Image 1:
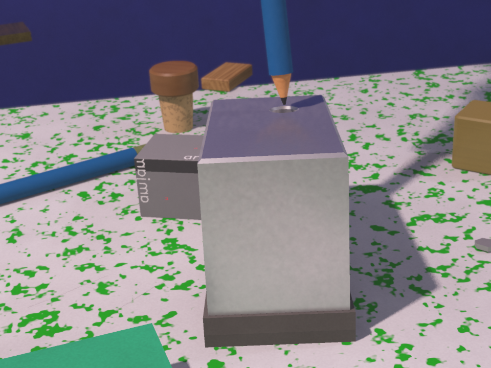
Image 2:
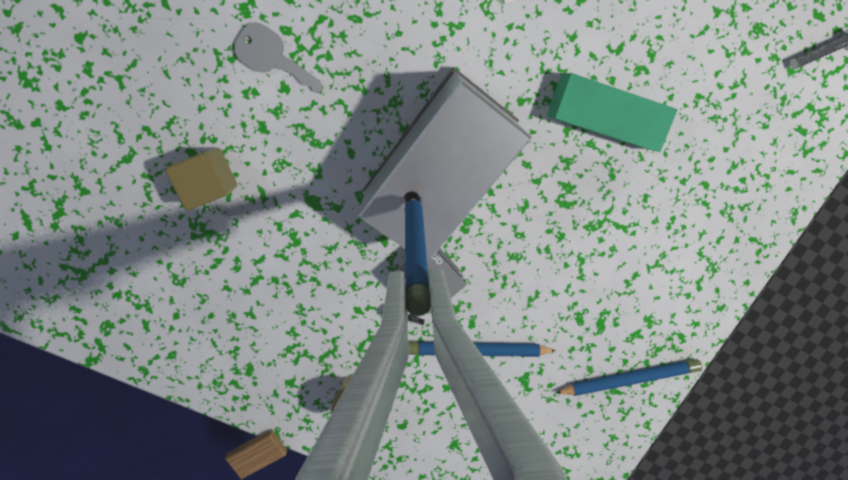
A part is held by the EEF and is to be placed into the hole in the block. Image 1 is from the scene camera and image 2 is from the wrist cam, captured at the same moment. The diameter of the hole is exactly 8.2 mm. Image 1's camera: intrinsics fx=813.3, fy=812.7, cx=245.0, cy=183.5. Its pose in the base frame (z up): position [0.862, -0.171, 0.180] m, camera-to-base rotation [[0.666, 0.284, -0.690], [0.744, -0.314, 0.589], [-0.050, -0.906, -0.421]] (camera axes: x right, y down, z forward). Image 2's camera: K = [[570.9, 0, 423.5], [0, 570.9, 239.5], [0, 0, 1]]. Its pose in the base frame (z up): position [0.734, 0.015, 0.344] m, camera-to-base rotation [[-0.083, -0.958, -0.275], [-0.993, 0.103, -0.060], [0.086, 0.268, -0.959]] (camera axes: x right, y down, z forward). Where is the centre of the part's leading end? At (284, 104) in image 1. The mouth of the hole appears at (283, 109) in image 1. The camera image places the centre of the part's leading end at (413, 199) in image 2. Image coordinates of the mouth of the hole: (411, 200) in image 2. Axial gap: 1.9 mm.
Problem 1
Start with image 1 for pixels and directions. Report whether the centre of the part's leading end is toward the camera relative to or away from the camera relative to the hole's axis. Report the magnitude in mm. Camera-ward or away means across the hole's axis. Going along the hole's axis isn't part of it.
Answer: toward, 1 mm

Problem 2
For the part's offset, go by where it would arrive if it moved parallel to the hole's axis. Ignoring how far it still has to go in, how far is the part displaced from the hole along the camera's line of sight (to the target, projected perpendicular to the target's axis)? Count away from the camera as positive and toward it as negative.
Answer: -1 mm

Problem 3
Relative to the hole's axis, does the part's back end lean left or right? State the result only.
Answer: left

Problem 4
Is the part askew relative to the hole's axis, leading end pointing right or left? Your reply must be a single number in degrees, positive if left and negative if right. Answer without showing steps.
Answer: -4

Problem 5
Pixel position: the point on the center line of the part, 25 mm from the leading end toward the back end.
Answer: (276, 26)

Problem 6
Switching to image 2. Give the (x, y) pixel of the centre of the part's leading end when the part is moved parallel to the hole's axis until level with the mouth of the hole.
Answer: (413, 198)

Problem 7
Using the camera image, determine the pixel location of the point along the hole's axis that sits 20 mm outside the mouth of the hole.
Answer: (411, 214)

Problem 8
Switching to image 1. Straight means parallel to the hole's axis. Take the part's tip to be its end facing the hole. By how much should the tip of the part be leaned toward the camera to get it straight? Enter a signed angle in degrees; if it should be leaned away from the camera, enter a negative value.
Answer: -3°

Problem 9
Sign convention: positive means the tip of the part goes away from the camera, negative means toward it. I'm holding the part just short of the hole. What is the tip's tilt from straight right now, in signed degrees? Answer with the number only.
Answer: -3

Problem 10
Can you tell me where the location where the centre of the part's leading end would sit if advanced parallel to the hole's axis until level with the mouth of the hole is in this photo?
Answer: (284, 110)

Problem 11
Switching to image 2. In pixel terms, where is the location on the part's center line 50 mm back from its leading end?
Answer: (415, 249)

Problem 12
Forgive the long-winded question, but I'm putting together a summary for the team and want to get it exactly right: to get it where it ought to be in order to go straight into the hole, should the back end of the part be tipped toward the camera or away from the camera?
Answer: Toward
